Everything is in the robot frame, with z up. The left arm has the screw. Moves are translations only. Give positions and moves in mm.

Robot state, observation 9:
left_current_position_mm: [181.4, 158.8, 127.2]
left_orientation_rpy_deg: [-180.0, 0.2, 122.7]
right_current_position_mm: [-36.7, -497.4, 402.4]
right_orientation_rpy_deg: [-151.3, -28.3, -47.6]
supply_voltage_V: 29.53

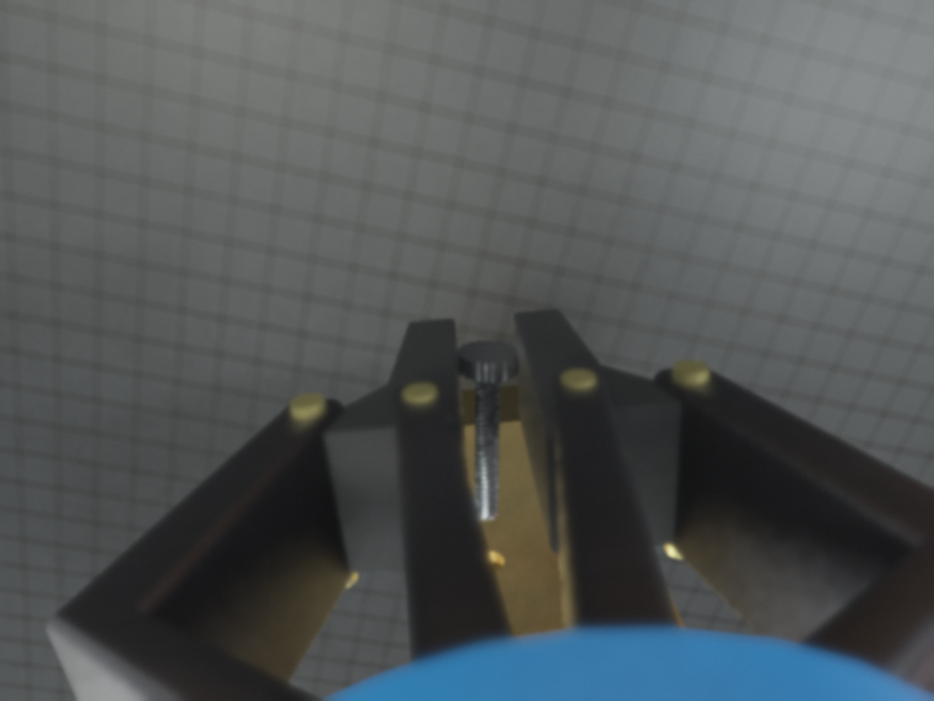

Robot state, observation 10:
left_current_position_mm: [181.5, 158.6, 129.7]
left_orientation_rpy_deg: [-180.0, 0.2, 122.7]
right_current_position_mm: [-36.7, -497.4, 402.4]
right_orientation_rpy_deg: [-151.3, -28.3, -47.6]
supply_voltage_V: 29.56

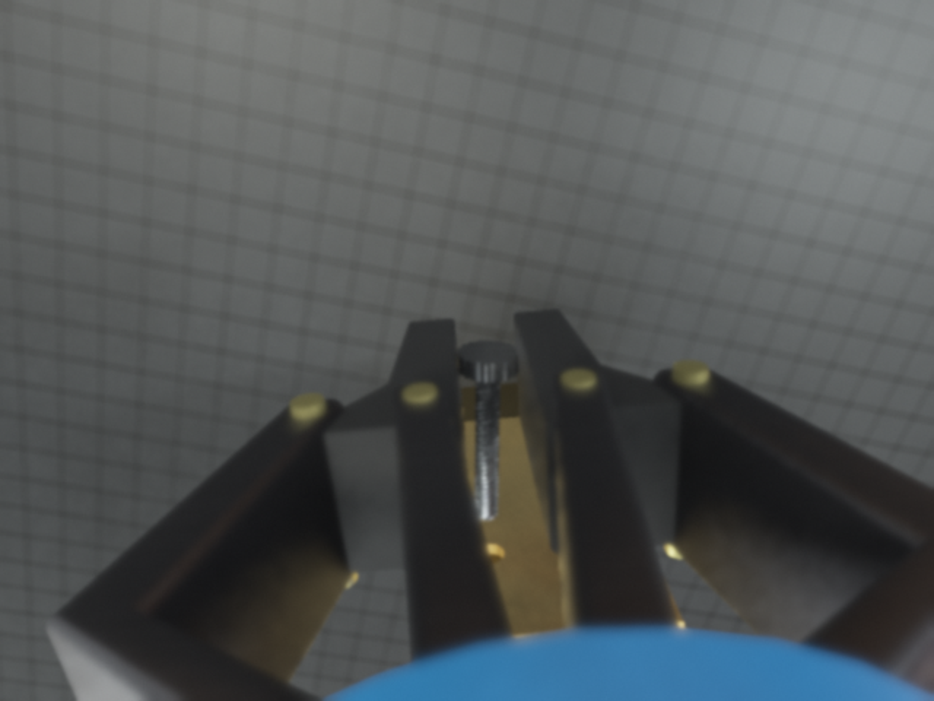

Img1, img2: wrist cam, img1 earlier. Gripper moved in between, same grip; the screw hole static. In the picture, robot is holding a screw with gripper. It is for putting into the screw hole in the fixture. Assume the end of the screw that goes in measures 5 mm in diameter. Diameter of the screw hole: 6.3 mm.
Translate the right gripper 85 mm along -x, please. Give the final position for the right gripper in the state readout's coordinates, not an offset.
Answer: [-121.7, -497.4, 402.4]
